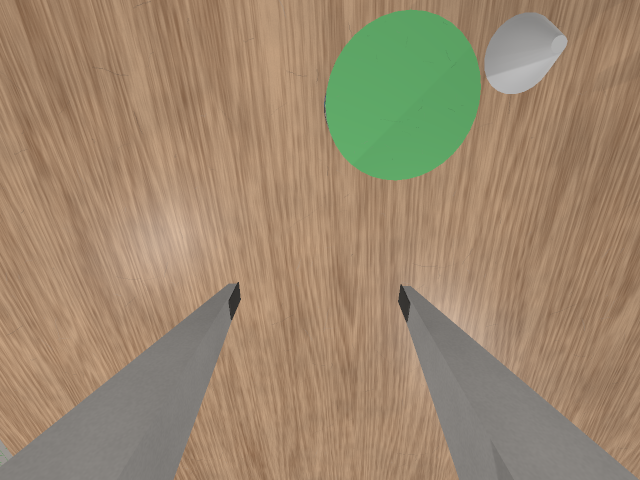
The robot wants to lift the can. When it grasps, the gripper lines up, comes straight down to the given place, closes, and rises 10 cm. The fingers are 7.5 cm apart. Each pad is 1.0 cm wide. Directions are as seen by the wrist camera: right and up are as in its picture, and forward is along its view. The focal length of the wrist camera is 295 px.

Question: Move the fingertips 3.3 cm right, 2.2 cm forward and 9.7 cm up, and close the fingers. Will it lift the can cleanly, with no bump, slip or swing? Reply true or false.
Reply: true

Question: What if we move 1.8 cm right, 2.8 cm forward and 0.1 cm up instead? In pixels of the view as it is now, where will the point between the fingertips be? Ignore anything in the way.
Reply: [350, 281]

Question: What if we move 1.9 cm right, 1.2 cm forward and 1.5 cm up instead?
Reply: [357, 258]
